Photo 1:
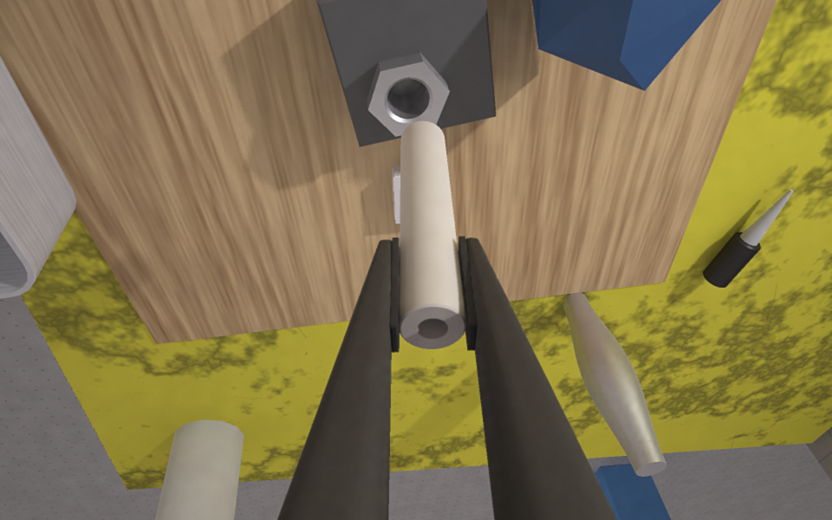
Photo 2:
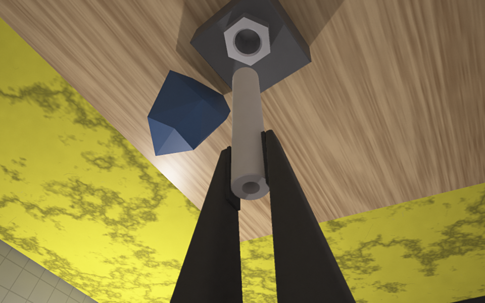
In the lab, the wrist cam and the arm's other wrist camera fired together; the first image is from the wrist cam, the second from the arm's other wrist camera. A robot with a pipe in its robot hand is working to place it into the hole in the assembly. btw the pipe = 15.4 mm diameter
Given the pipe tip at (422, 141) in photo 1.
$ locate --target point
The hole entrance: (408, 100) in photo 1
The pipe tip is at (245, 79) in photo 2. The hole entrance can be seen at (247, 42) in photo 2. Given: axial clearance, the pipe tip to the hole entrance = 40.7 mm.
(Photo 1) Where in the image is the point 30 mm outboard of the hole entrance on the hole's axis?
(417, 138)
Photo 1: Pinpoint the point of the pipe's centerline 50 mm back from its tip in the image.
(427, 230)
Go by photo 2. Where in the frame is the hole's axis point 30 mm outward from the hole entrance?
(243, 63)
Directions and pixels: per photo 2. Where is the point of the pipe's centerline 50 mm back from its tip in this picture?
(248, 130)
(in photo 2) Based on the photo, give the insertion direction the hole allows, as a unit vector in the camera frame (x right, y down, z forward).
[0.09, -0.67, 0.74]
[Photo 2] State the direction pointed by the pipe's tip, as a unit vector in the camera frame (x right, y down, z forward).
[-0.02, -0.66, 0.75]
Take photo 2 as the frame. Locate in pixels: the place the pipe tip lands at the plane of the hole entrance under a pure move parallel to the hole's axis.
(250, 49)
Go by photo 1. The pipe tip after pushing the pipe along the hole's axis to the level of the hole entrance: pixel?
(409, 88)
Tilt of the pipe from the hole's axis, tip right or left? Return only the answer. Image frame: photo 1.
Right
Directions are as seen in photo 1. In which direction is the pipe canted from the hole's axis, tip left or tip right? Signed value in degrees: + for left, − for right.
-5
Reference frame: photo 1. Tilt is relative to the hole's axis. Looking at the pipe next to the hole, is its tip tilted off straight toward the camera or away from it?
Its tip is tilted off away from the camera.
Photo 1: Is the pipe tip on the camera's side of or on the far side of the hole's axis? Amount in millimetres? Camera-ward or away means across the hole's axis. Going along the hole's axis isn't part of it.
Camera's side, 5.0 mm
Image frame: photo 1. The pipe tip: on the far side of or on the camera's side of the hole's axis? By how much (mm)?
Camera's side, 5.0 mm
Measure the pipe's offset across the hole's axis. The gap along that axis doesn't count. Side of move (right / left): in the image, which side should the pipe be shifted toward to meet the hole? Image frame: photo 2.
Left
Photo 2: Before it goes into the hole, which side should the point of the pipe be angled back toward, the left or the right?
It should be angled back toward the right.
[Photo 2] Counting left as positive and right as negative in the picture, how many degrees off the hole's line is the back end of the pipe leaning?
-6°
